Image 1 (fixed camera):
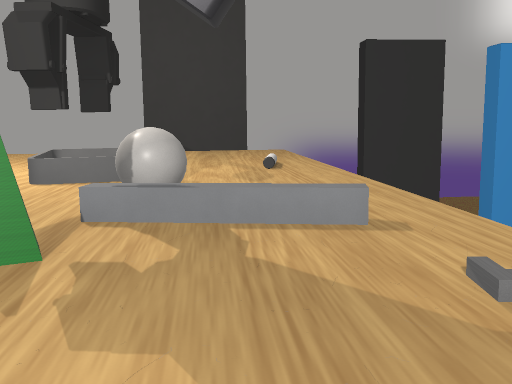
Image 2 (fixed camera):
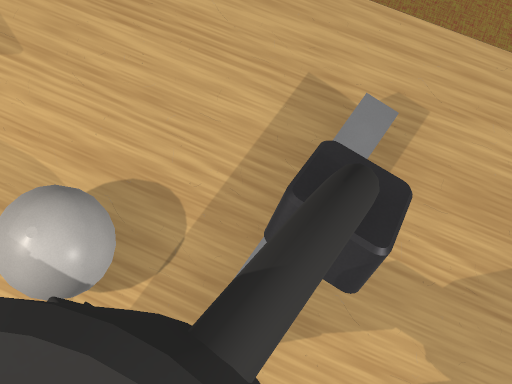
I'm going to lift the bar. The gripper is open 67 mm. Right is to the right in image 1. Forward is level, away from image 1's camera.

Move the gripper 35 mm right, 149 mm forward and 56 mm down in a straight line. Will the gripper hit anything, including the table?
Yes
